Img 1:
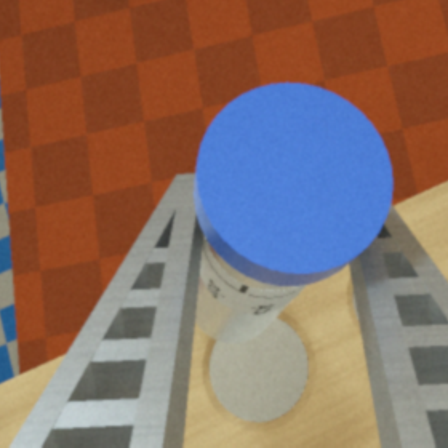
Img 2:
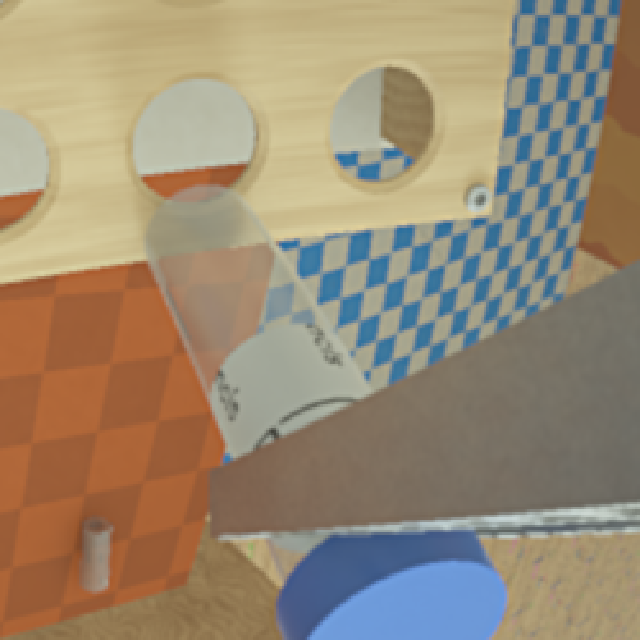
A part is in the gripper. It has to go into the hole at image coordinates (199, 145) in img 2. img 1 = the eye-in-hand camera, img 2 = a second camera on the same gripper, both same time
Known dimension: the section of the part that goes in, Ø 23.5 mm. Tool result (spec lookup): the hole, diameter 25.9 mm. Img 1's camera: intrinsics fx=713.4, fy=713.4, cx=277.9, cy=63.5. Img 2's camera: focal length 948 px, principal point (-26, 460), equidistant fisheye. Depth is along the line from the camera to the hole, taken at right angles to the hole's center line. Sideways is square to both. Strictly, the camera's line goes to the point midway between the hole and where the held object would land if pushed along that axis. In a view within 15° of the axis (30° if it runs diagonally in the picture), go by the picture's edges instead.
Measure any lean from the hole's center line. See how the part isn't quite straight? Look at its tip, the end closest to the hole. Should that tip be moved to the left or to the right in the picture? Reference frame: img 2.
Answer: Left
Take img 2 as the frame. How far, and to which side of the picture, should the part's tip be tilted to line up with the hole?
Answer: 6° to the left
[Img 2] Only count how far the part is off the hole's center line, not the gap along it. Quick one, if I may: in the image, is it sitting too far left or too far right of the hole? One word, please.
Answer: left
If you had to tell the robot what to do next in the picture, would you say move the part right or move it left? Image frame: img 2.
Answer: I'd say move it right.
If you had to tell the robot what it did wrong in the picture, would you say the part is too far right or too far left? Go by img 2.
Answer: I'd say it's too far left.
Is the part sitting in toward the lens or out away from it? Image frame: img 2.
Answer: out
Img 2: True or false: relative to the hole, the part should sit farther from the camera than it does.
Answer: False
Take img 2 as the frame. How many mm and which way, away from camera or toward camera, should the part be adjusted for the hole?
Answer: 14 mm toward the camera.
